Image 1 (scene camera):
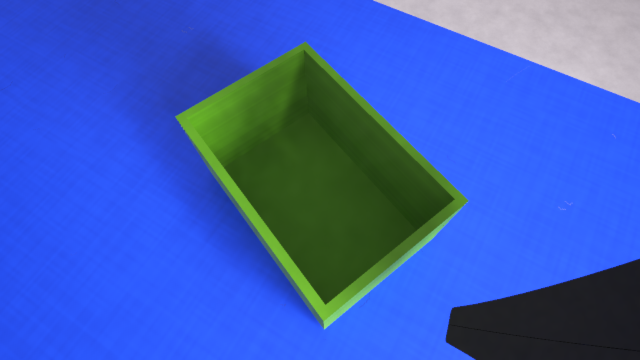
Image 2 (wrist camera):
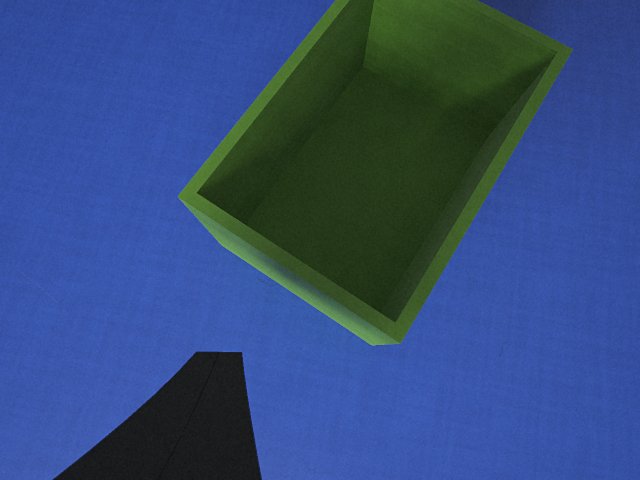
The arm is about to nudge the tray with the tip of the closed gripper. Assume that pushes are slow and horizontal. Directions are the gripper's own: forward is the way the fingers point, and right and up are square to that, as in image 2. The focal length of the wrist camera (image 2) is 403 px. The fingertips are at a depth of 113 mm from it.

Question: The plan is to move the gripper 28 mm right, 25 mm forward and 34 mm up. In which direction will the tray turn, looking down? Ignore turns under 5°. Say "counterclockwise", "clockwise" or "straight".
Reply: straight

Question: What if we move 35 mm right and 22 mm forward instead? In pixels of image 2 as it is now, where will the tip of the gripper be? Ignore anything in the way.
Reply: (341, 317)

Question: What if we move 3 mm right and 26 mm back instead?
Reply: (208, 434)
